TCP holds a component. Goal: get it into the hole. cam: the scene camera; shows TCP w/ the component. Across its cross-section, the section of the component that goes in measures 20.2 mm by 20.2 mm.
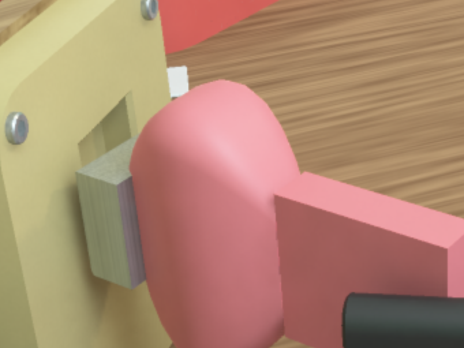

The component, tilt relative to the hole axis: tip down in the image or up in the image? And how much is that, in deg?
Up, 11°
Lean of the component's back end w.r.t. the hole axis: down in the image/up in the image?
Down
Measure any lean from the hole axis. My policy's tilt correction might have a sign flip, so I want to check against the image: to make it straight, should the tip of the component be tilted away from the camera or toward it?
The tip should be tilted toward the camera.
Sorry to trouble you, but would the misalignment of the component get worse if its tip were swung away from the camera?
Yes
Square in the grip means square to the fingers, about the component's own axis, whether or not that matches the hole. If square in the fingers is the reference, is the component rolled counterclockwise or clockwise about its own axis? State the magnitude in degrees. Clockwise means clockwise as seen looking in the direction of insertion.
0°
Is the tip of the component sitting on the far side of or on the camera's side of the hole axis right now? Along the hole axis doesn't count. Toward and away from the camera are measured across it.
Camera's side
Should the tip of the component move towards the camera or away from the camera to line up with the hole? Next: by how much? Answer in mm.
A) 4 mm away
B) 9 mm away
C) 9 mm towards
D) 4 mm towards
B
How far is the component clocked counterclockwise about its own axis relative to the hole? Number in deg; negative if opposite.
1
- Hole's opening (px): (115, 174)
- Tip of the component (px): (121, 197)
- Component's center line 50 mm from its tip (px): (362, 278)
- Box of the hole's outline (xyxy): [81, 96, 145, 253]
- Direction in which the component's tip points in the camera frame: [-0.82, -0.29, 0.50]
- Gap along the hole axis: 6 mm
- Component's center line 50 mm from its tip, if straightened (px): (403, 221)
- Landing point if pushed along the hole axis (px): (90, 194)
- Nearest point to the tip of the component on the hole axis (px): (145, 176)
